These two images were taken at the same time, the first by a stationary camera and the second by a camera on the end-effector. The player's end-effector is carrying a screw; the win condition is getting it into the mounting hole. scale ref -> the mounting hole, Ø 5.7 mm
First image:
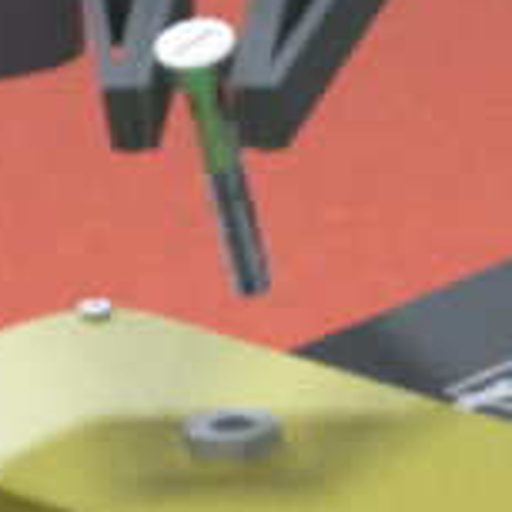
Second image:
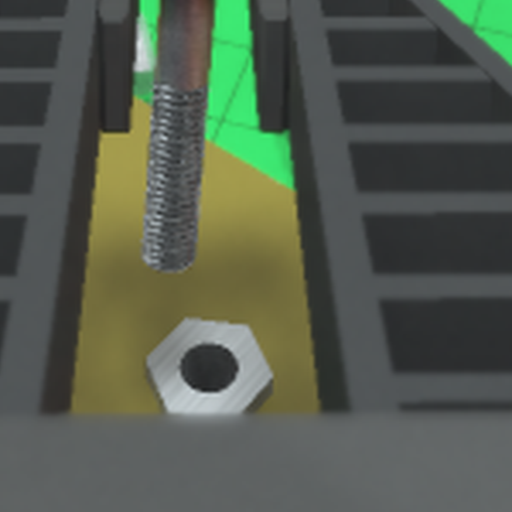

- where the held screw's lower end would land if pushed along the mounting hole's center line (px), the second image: (169, 368)
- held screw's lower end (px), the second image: (168, 258)
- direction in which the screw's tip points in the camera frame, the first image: [0.15, 0.79, 0.60]

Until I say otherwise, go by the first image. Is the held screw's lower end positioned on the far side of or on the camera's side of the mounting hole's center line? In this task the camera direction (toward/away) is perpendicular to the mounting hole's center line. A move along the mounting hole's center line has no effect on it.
camera's side
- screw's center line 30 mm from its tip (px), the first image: (203, 79)

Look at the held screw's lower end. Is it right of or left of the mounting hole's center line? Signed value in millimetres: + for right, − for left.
4

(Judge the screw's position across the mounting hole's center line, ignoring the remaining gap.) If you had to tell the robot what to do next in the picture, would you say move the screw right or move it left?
I'd say move it left.
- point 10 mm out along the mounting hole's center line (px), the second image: (209, 305)
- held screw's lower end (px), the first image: (253, 287)
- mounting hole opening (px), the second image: (209, 367)
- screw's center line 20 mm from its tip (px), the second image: (183, 62)
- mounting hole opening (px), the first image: (232, 423)

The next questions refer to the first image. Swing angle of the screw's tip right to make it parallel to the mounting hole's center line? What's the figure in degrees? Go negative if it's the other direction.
-8

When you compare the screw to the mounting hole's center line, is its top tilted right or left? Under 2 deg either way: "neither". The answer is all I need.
left
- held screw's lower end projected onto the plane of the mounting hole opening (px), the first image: (263, 423)

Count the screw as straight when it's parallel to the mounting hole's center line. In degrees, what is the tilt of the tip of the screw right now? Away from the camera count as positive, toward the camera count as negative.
+17°

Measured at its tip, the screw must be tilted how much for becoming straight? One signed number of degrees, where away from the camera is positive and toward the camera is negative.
-17°

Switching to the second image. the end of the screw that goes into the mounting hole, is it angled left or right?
left

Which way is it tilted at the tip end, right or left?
left
